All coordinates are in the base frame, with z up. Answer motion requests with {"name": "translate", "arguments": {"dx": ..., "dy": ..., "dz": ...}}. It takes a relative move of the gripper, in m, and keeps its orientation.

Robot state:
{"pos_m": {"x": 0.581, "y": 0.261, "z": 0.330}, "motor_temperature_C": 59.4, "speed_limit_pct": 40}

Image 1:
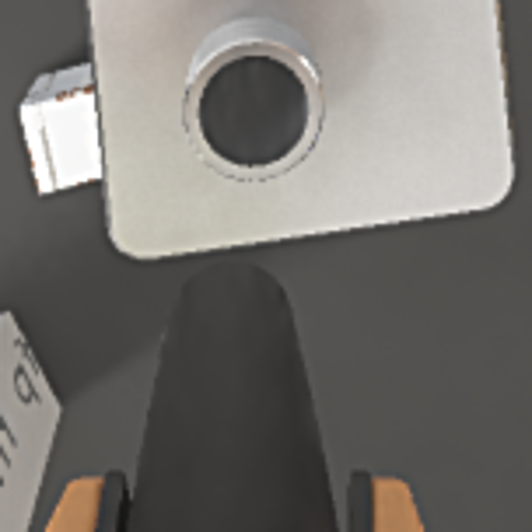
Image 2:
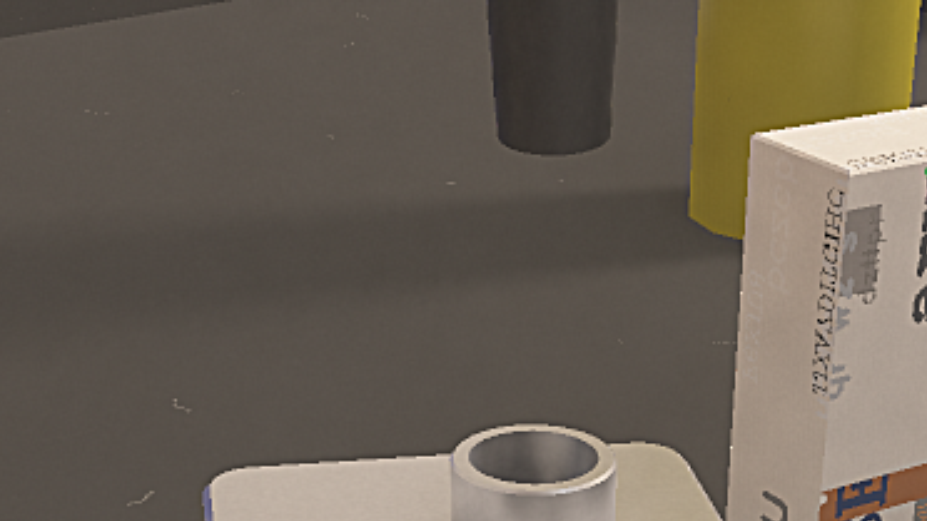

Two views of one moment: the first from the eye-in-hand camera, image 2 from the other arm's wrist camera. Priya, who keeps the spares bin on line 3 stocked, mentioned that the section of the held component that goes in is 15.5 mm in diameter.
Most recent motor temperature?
59.4 C

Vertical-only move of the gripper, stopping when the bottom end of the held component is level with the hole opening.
{"name": "translate", "arguments": {"dx": 0.000, "dy": 0.000, "dz": -0.039}}

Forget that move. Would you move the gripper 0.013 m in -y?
{"name": "translate", "arguments": {"dx": 0.000, "dy": -0.013, "dz": 0.000}}
